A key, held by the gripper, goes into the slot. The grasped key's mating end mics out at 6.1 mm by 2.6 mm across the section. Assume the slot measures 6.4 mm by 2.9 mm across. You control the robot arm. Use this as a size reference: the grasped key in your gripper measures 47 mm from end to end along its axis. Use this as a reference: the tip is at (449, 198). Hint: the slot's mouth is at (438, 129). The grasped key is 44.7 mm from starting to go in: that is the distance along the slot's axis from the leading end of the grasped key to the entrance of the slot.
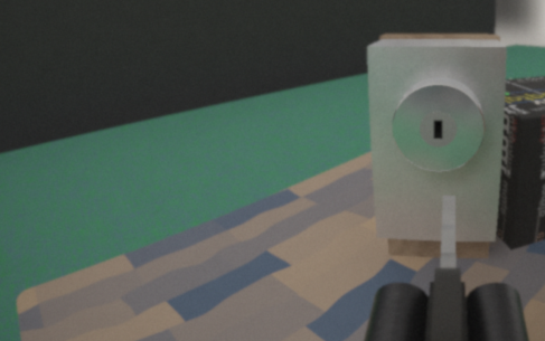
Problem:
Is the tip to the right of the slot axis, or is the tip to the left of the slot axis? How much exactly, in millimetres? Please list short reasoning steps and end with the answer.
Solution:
Tip at (449, 198), slot at (438, 129)
Gap along the axis ≈ 44.7 mm
Pushed straight in, it lands at (451, 132)
Its miss has a component of 13.7 px to the right
Scale that way ≈ 3.11 px/mm
Offset = 13.7 / 3.11 = 4.4 mm
So: right, 4.4 mm
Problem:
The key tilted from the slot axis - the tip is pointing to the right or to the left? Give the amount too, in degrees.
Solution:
left, 2 degrees
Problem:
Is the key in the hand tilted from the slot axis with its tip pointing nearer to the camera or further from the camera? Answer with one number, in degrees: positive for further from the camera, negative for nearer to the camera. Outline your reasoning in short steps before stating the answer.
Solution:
If it were straight, the key would be seen about 29° from end-on
It's seen about 38° from end-on
Its rear end leans 38 - 29 = 9° further from the camera, so its tip points nearer to the camera
So: -9
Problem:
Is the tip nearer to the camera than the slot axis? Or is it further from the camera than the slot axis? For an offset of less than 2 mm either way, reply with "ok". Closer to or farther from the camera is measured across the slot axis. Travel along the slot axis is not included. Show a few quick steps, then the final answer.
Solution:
Tip at (449, 198), slot at (438, 129)
Gap along the axis ≈ 44.7 mm
Pushed straight in, it lands at (451, 132)
Its miss has a component of 1.4 px further from the camera
Scale that way ≈ 2.94 px/mm
Offset = 1.4 / 2.94 = 0.5 mm
So: ok
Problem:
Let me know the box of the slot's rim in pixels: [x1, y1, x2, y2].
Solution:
[433, 119, 442, 138]
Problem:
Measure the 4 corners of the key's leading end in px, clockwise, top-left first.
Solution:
(442, 195), (455, 195), (455, 202), (443, 202)
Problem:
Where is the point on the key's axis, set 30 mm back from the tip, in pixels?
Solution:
(447, 314)
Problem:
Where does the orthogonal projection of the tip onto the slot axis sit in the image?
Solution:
(428, 195)
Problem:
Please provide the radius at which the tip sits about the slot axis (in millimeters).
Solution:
4.4 mm
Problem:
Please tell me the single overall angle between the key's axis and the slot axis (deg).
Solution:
9 degrees
